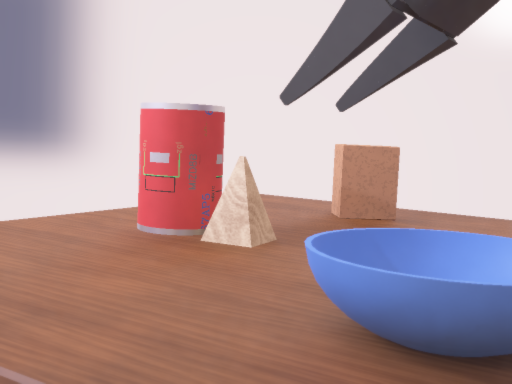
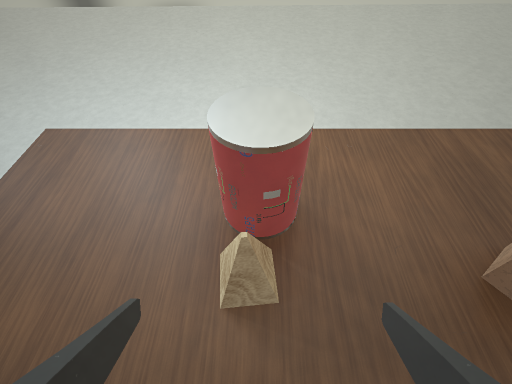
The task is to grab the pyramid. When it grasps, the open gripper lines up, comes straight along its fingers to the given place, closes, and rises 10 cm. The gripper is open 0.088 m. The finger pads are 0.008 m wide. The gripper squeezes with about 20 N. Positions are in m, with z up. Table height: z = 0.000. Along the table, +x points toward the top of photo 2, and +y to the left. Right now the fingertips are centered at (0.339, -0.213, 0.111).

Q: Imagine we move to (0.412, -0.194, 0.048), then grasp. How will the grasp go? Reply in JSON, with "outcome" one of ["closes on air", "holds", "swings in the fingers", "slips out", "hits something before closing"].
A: {"outcome": "holds"}

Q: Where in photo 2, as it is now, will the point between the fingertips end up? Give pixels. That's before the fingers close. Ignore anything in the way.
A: (233, 229)

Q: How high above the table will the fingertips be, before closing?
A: 0.048 m

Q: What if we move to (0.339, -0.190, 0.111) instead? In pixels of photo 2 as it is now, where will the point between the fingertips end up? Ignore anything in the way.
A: (198, 309)

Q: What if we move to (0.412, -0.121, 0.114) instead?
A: (90, 164)

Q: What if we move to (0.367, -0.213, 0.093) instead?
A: (259, 258)
